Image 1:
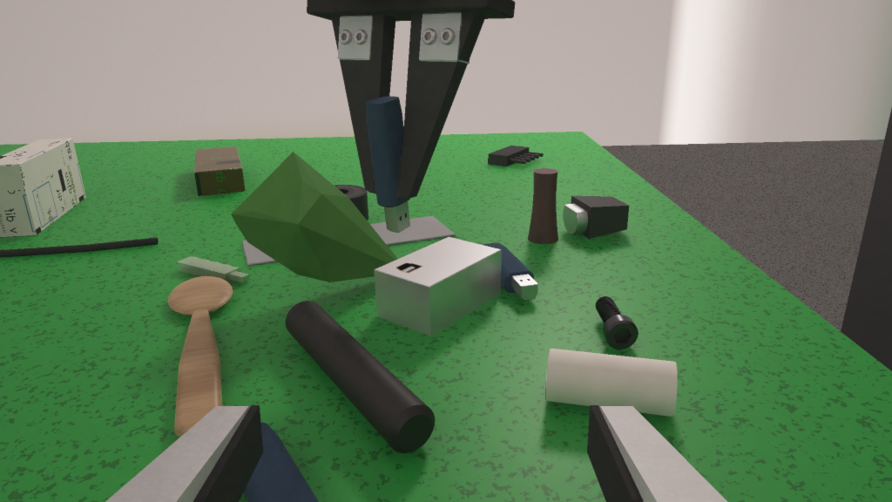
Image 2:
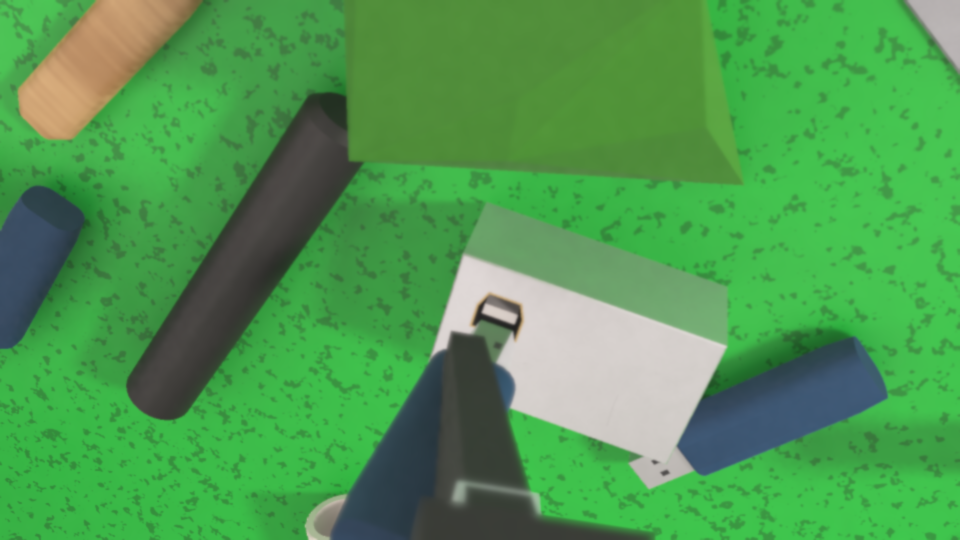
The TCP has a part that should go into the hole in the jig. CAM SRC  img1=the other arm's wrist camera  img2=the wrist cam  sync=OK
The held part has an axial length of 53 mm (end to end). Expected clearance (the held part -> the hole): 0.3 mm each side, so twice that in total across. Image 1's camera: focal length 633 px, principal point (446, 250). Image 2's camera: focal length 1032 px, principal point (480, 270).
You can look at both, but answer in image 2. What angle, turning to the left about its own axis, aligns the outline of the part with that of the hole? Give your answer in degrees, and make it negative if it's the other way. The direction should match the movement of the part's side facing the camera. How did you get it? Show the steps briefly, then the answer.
Across its tip, its midline runs from (470, 334) to (514, 349)
Matched to the hole, that would run from (471, 333) to (514, 351)
So it's rolled about 4° to the left
Final answer: -4
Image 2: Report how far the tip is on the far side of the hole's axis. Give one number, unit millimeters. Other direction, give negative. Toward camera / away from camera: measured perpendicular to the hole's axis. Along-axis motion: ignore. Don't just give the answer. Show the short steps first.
Image 2: tip at (492, 342), hole at (499, 316)
Image 1: tip at (397, 228), hole at (408, 267)
Let g be the gap along the axis, d the offset away from image 2's camera, and s the offset to the right in image 2
s ≈ 0.4 mm
In image 2 it looks 4.5 mm out along the axis: 0.56 g + 0.83 d = 4.5
In image 1 it looks 16.3 mm out along the axis: 0.93 g - 0.25 d + 0.28 s = 16.3
Solving: g = 16.0 mm, d = -5.4 mm
Final answer: -5.4
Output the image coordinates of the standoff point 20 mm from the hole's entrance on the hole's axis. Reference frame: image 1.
(406, 222)
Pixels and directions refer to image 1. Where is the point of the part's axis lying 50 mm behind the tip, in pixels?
(383, 108)
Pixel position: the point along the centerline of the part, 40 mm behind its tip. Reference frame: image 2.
(412, 490)
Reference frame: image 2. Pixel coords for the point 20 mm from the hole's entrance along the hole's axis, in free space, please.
(477, 378)
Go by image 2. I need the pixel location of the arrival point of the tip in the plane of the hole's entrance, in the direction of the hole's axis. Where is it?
(509, 294)
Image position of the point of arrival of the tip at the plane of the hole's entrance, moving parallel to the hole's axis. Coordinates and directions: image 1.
(399, 264)
